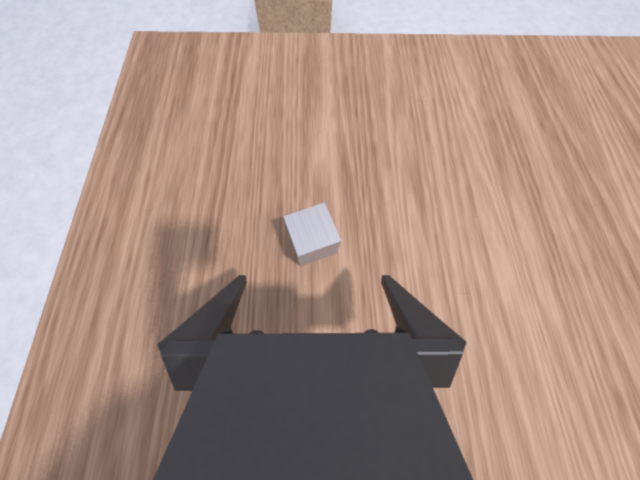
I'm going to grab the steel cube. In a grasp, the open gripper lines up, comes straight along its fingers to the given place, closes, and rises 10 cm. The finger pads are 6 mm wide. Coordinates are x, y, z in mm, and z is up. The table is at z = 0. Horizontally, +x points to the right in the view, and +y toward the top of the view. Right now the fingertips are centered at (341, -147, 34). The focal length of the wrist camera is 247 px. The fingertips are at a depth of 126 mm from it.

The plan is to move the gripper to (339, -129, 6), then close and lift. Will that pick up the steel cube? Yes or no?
No
